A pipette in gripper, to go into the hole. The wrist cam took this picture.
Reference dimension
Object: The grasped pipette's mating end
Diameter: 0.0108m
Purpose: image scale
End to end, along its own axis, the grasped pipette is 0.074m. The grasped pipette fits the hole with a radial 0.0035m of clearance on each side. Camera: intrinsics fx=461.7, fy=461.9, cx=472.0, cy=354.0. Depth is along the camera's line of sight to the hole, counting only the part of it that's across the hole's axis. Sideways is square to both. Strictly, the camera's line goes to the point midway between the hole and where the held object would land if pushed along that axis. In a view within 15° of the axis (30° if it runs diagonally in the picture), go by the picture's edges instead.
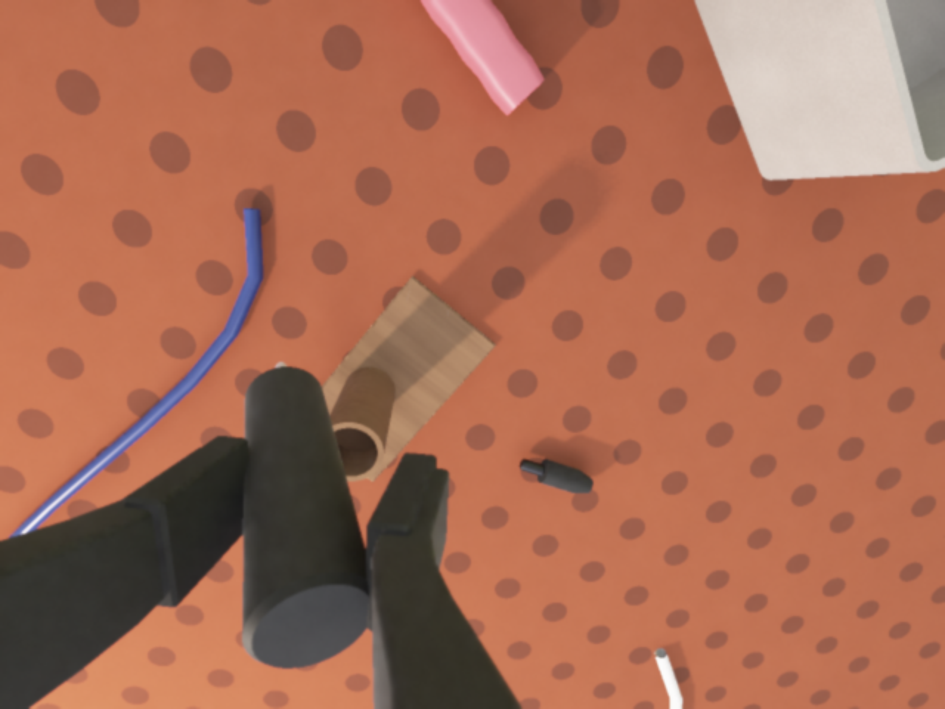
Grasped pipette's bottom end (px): (281, 365)
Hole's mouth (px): (349, 452)
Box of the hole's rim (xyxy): [321, 427, 377, 476]
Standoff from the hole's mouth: 17.5 mm
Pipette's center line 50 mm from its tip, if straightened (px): (179, 478)
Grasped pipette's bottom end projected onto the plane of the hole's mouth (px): (299, 345)
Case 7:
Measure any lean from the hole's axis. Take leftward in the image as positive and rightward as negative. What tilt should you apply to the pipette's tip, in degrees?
-20°
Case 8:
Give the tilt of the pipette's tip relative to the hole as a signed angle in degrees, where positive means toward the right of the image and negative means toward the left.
-20°
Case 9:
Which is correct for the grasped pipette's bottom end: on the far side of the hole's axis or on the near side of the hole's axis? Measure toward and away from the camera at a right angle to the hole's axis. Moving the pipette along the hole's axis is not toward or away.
Near side
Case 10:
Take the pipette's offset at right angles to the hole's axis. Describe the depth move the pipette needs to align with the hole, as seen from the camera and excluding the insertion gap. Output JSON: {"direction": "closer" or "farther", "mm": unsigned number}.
{"direction": "farther", "mm": 25.6}
